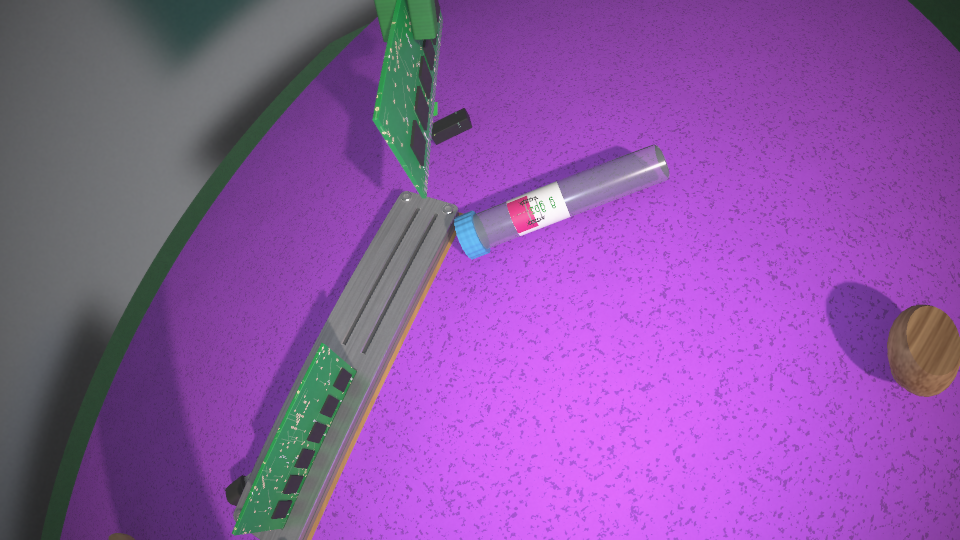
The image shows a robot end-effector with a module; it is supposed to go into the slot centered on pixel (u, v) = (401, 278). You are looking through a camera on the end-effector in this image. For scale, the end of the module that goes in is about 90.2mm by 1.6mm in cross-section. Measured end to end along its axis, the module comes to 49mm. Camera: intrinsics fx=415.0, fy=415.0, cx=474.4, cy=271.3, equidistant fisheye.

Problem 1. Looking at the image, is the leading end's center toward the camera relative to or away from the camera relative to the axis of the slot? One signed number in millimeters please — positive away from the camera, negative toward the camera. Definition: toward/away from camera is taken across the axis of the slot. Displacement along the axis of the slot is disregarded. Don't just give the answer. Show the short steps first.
Leading end at x=433, y=94, slot at x=401, y=278
Gap along the axis ≈ 93.3 mm
Pushed straight in, it lands at x=452, y=227
Its miss has a component of 35.7 px away from the camera
Scale that way ≈ 1.55 px/mm
Offset = 35.7 / 1.55 = 23.0 mm
Final answer: 23.0
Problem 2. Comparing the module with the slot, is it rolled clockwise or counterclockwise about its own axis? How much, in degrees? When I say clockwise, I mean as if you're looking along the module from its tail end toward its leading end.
counterclockwise, 19 degrees
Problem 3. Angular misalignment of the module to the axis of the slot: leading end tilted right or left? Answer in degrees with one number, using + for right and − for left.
9
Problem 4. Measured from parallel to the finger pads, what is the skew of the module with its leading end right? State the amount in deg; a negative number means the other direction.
5
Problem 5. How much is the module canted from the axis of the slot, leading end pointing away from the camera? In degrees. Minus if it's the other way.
12
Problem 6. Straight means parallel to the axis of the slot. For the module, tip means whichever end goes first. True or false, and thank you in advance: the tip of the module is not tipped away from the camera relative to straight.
False
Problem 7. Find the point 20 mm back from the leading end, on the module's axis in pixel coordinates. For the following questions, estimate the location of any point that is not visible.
x=420, y=61
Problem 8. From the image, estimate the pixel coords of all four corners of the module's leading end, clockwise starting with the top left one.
x=439, y=23, x=442, y=23, x=427, y=192, x=422, y=192
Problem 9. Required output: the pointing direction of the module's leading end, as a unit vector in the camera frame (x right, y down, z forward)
[0.14, 0.24, 0.96]
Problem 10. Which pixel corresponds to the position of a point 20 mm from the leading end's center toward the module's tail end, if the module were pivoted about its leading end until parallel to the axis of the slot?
x=427, y=52
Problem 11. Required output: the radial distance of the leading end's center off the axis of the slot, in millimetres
41.6 mm
